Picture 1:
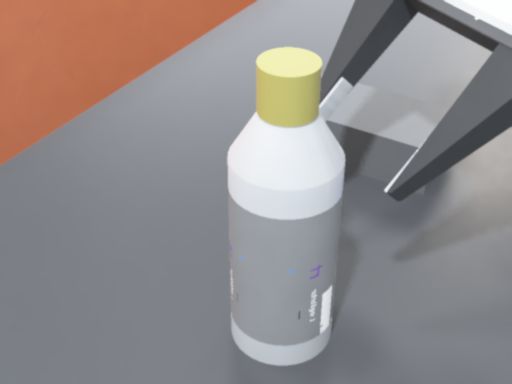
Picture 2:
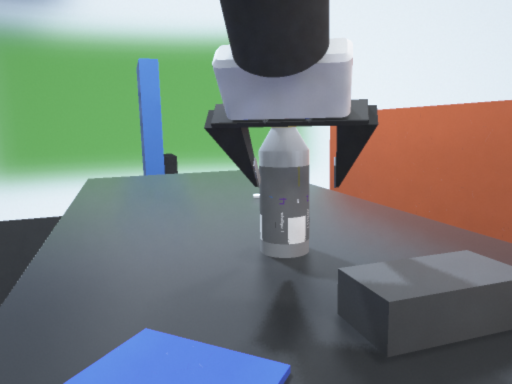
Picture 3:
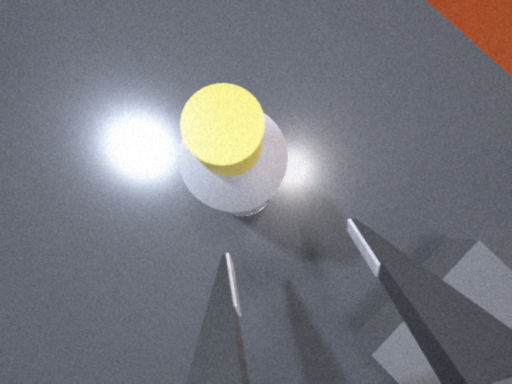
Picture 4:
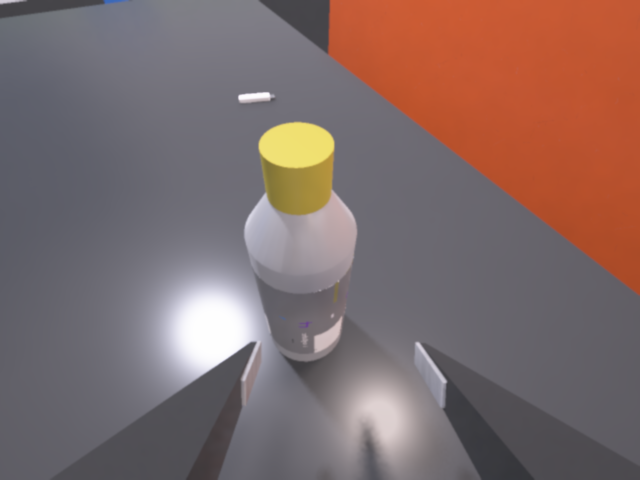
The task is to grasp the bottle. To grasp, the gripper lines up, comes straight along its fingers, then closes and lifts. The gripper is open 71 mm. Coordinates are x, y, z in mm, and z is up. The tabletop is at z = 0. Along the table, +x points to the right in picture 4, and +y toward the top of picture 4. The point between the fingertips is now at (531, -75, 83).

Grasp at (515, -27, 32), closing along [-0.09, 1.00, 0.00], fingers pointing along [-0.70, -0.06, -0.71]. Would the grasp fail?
No
